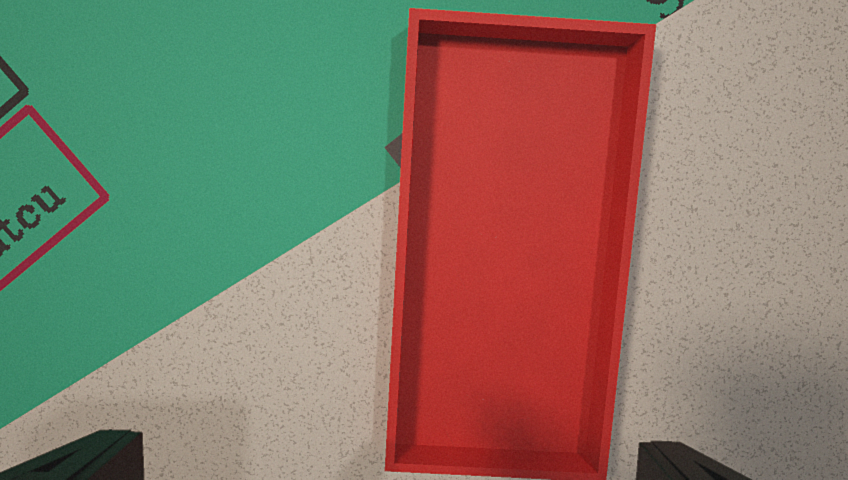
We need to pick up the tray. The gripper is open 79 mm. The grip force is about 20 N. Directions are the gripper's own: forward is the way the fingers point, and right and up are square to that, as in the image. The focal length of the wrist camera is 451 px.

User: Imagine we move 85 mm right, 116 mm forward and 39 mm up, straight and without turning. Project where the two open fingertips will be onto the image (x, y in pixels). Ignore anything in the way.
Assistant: (523, 212) and (714, 217)

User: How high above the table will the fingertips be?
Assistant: 19 mm

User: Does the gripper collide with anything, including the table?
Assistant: No.
